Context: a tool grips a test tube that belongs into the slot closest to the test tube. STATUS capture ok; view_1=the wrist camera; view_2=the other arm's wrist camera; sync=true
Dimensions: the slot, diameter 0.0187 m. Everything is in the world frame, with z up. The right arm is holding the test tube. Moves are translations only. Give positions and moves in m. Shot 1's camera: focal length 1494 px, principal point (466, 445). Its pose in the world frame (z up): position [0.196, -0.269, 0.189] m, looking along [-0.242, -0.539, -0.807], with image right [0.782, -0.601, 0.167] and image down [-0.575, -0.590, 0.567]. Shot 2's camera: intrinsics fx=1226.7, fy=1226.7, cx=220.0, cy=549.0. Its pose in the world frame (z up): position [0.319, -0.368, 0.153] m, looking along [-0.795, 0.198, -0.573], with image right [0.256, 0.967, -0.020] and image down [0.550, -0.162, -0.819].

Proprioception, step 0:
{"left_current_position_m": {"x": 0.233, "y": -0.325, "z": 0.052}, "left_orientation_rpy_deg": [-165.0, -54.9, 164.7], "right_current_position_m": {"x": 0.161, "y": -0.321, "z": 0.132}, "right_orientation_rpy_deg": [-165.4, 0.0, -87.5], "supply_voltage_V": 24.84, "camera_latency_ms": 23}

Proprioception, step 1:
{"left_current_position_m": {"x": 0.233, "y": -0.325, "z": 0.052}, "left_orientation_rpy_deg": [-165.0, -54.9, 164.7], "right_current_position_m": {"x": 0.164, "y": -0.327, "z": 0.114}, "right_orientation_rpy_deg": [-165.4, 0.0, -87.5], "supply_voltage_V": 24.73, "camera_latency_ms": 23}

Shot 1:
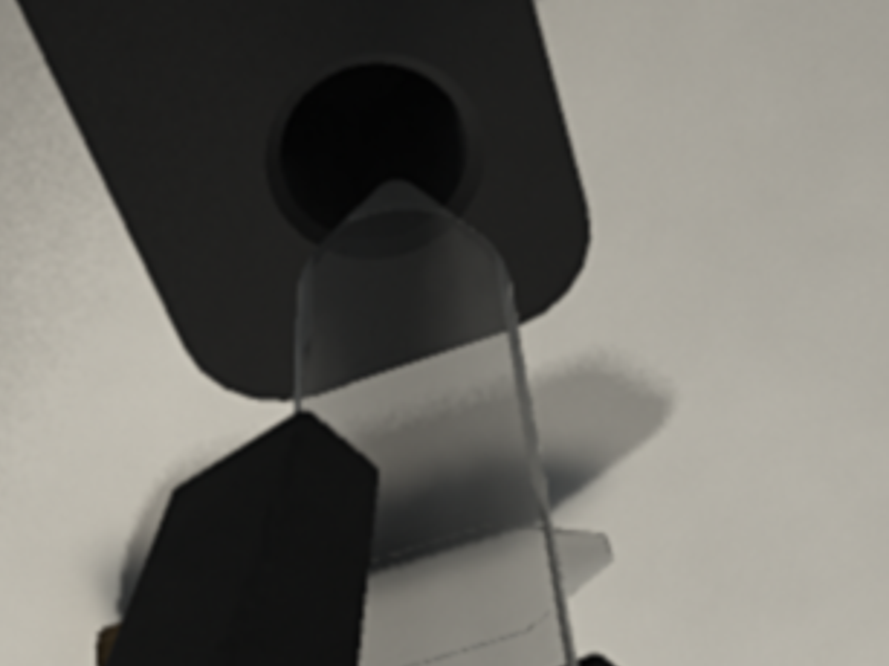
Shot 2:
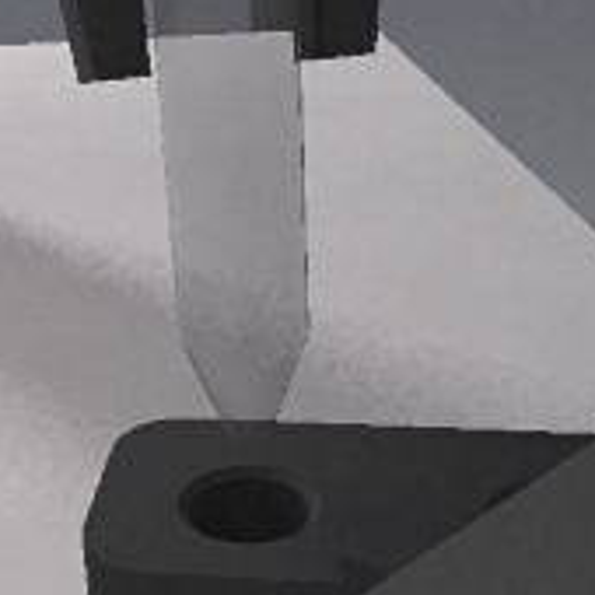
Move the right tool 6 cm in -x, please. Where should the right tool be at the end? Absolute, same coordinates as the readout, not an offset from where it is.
{"x": 0.104, "y": -0.327, "z": 0.114}
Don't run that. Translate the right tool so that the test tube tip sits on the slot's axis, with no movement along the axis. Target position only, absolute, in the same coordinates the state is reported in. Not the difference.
{"x": 0.163, "y": -0.327, "z": 0.114}
